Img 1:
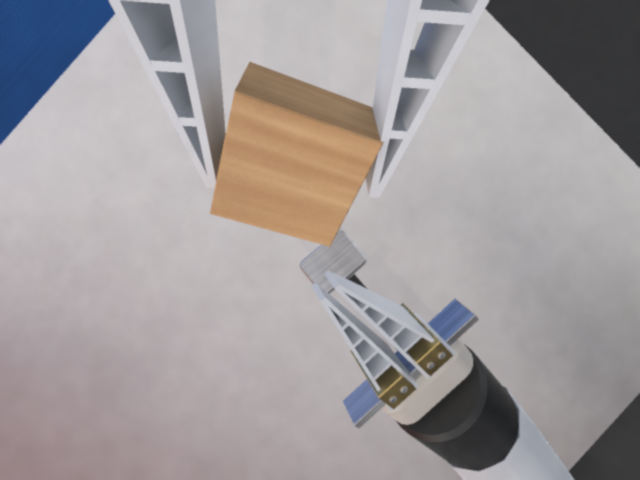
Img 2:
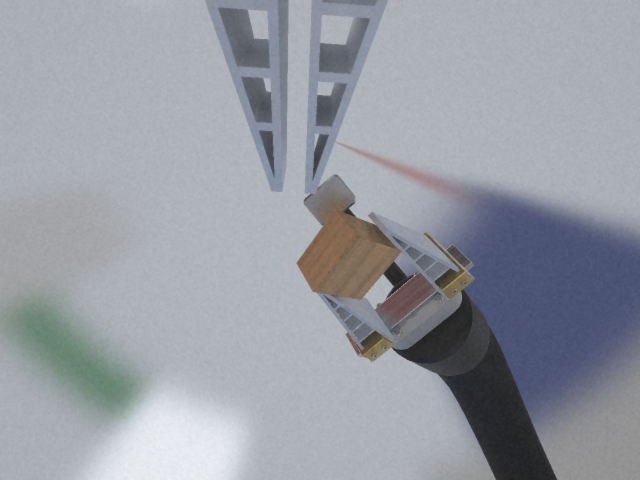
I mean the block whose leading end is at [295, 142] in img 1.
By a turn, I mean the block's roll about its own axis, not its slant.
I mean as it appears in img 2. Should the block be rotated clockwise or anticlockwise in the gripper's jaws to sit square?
Clockwise
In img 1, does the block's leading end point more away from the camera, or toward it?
Away
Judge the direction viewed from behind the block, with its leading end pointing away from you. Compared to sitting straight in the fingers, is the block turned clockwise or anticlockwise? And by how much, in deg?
16.3 degrees clockwise
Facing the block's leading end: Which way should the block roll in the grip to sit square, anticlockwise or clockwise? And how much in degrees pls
16.3 degrees clockwise
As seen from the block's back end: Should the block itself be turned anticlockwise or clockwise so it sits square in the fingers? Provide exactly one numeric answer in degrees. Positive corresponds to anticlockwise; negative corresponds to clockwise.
+16.3
